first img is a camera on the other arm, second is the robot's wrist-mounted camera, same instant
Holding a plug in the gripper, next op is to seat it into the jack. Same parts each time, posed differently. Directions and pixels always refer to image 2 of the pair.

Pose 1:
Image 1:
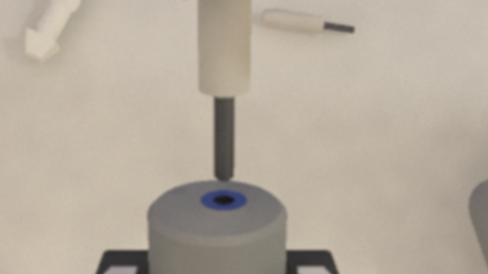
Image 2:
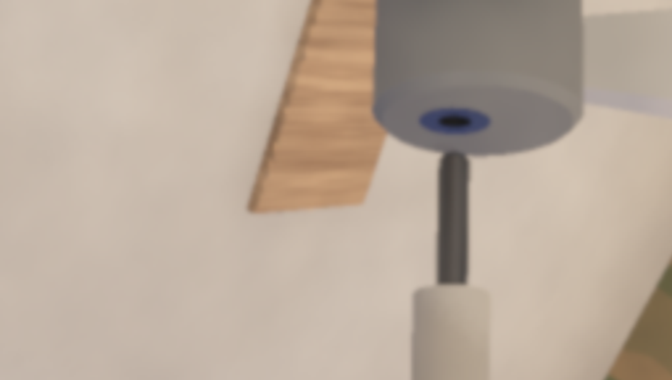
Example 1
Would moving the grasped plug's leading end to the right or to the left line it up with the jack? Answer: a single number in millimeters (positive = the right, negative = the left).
0.0
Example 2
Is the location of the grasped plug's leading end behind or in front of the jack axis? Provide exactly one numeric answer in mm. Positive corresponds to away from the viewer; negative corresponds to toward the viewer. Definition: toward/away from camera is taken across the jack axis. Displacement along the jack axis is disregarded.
0.0
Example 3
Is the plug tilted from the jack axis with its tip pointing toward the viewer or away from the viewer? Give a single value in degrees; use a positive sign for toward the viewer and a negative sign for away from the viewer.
0
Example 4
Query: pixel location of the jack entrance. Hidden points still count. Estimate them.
(454, 121)
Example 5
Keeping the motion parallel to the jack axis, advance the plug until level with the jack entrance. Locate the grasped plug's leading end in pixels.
(454, 121)

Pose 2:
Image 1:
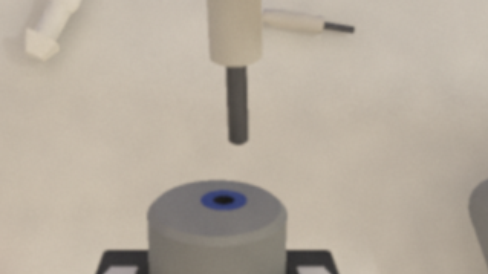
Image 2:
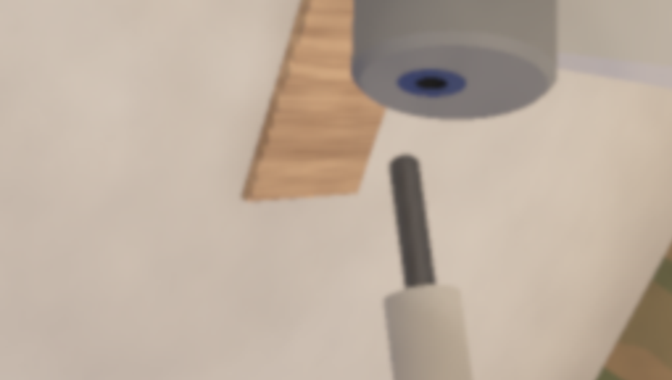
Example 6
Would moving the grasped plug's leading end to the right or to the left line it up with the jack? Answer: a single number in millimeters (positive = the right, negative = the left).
3.4
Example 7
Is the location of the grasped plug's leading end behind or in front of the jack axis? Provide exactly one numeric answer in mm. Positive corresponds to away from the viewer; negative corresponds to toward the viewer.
-1.9
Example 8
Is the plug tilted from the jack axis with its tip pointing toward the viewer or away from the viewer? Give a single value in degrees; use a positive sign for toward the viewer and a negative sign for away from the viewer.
0
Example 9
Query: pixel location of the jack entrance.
(431, 83)
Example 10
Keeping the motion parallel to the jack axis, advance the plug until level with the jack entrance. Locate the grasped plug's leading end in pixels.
(405, 76)
